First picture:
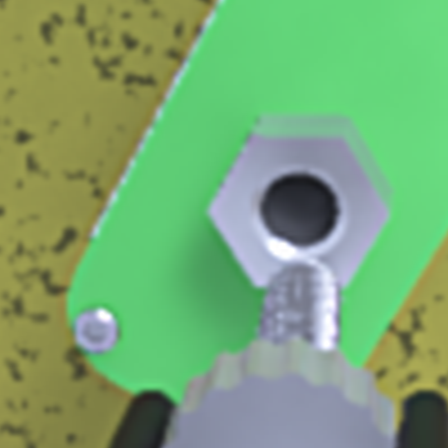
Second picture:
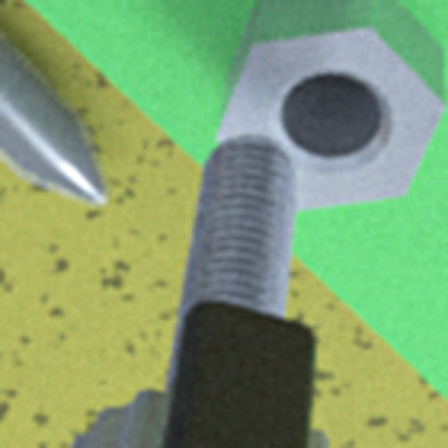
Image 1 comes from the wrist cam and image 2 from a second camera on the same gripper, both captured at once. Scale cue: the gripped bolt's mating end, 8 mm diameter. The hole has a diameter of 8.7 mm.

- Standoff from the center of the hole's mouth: 8.8 mm
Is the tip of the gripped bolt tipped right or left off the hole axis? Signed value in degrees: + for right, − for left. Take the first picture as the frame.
-3
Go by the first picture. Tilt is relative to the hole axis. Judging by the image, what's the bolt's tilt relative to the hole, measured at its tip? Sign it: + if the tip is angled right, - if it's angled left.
-3°
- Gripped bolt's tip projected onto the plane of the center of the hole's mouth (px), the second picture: [259, 112]
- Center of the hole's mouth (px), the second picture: [330, 122]
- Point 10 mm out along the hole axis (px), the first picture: [289, 242]
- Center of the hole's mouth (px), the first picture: [299, 213]
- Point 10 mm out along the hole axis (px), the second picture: [325, 189]
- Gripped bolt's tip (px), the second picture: [251, 171]
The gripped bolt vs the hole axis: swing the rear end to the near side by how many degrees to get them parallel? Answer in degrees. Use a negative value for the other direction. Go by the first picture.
-1
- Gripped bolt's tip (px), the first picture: [304, 293]
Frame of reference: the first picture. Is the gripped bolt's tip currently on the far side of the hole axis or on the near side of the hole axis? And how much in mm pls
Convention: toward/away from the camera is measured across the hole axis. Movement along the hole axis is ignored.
Far side, 5.4 mm
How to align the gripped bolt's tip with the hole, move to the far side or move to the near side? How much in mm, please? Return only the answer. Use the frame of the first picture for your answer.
Near side, 5.4 mm
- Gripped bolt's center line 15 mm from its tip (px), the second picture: [234, 291]
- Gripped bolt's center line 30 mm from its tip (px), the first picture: [288, 416]
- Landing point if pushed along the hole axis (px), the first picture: [311, 265]
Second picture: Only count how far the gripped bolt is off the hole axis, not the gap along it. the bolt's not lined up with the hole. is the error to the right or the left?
to the left
